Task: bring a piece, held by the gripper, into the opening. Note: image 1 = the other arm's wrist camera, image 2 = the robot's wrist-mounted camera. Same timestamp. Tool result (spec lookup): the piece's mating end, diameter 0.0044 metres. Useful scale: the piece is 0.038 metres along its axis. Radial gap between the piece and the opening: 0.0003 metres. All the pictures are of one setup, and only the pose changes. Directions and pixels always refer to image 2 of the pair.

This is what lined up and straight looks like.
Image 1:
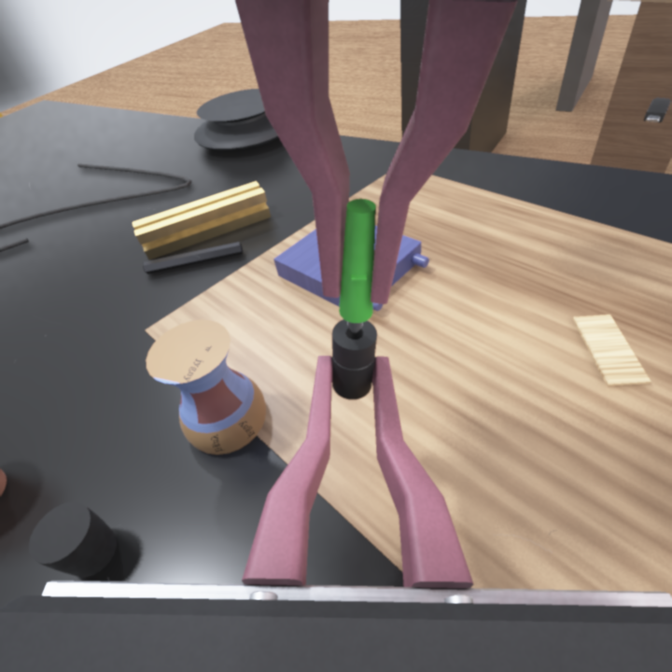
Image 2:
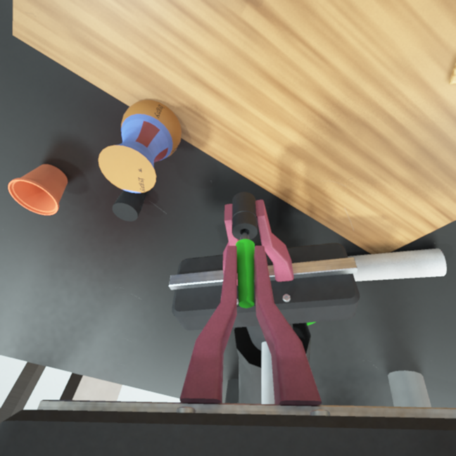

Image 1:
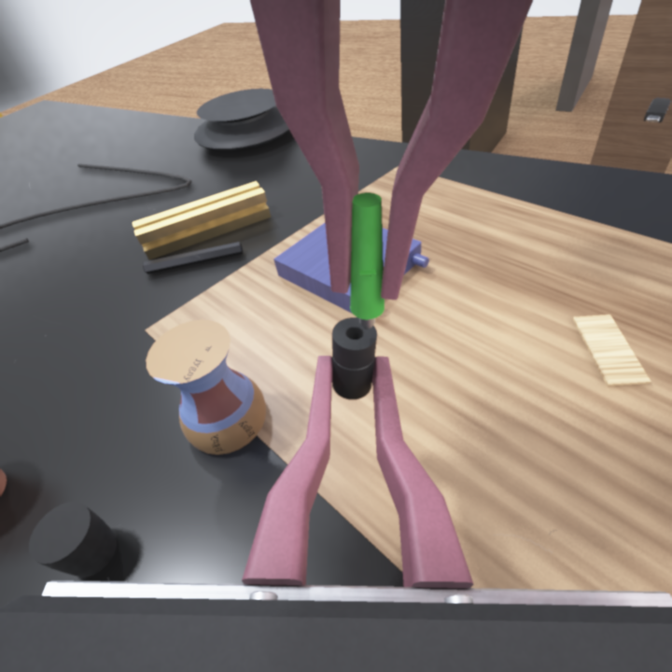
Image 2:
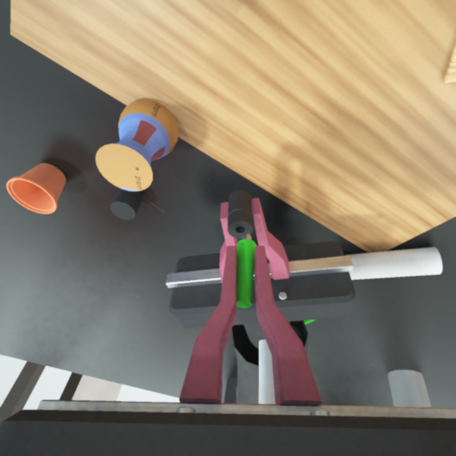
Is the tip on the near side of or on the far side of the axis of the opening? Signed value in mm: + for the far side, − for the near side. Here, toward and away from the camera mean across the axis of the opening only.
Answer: -0.1

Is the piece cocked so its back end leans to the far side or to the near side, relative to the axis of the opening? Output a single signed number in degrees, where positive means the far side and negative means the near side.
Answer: 0

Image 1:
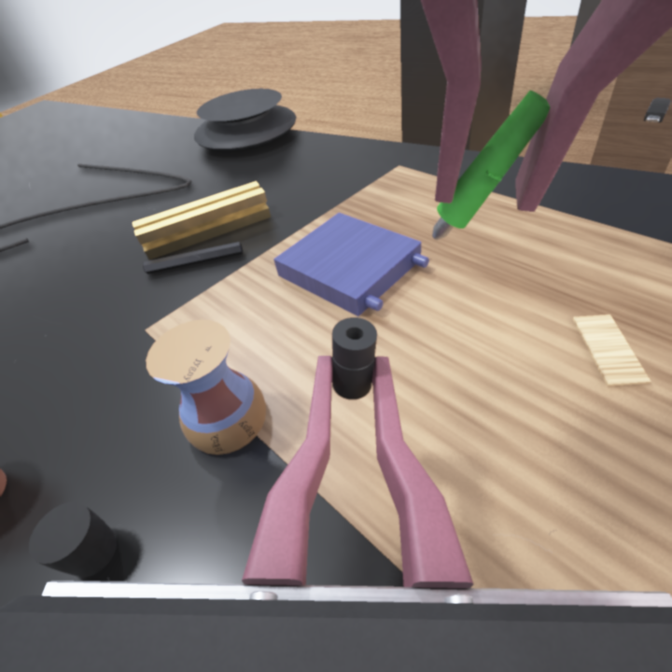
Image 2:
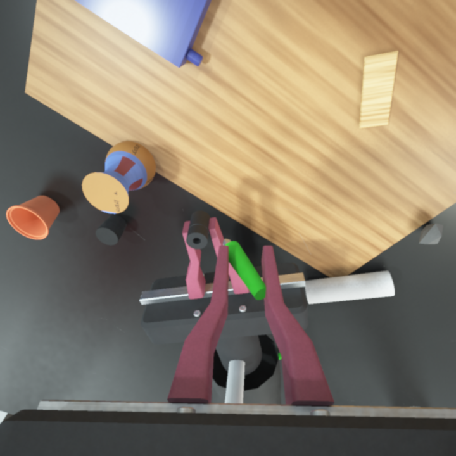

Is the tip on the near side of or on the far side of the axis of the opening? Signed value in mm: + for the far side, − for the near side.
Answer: -20.9

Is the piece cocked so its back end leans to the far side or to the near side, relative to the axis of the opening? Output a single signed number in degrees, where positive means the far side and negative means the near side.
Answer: -5

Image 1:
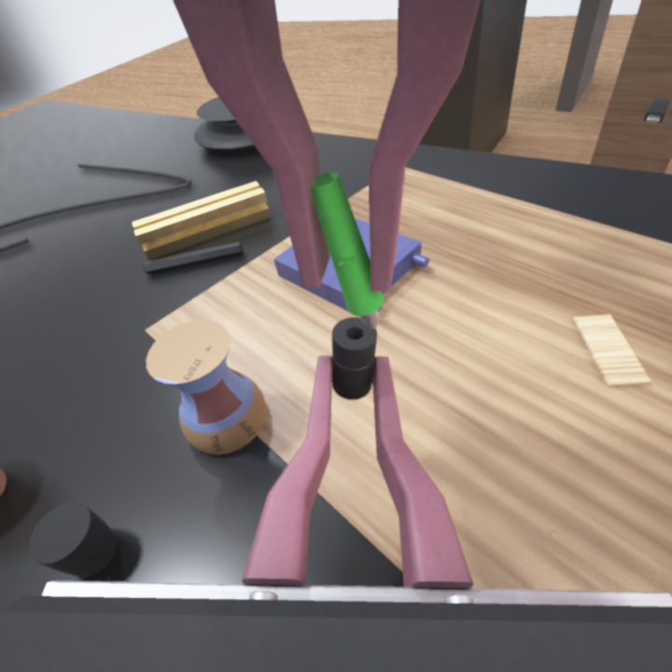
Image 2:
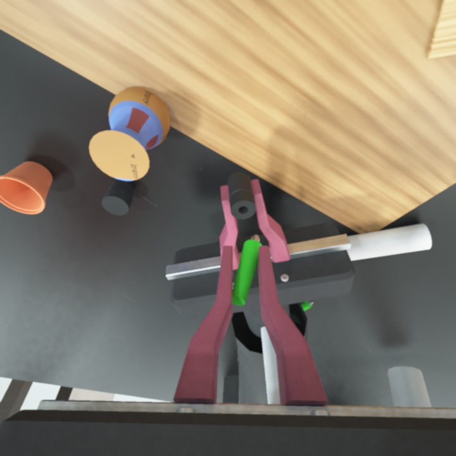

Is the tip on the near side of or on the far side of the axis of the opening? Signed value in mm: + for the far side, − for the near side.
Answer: 8.2

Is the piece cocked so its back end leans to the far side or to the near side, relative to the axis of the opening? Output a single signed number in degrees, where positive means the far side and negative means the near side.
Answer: -6

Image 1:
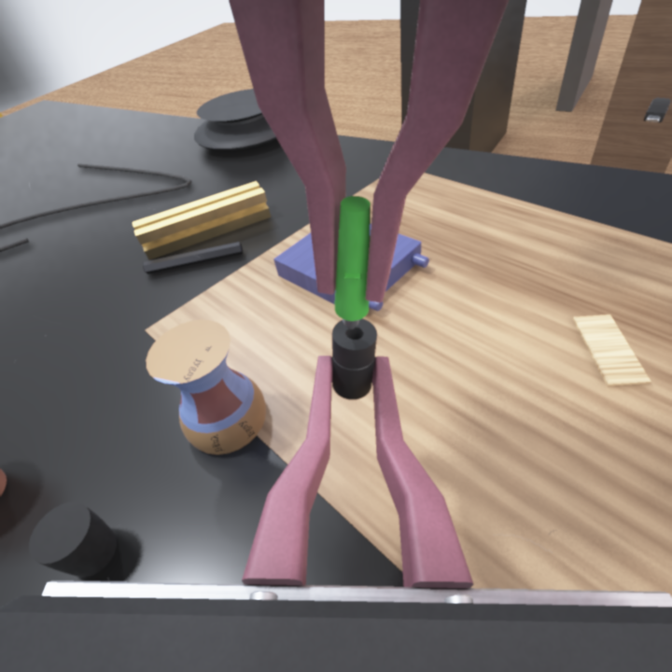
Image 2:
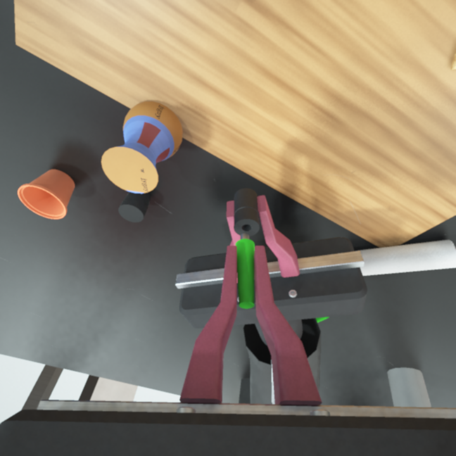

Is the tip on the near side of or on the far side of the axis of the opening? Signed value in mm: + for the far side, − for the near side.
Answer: 0.5

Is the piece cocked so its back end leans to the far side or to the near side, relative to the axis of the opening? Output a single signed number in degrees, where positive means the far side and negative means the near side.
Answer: 3
